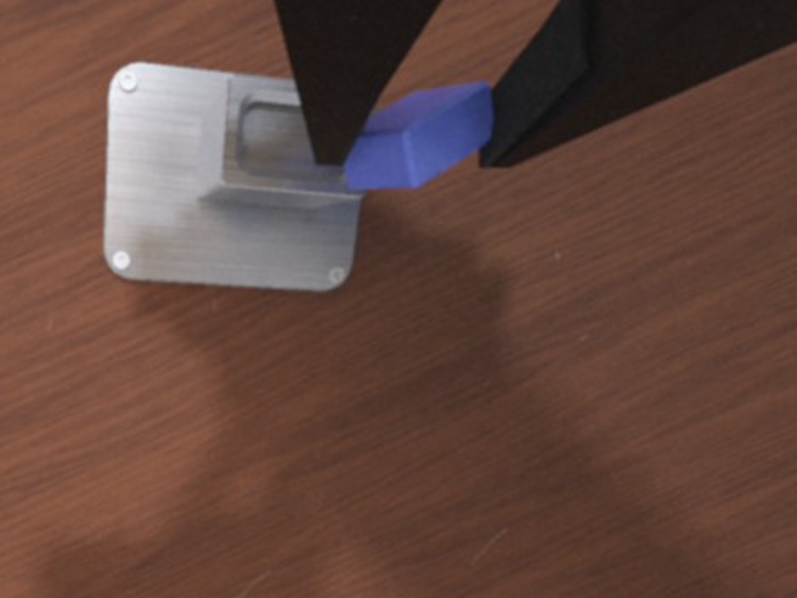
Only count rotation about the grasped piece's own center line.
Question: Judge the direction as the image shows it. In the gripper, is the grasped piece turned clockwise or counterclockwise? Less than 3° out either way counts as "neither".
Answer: counterclockwise
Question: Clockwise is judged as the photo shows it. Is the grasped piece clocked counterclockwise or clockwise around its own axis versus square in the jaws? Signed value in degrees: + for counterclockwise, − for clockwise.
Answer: 25
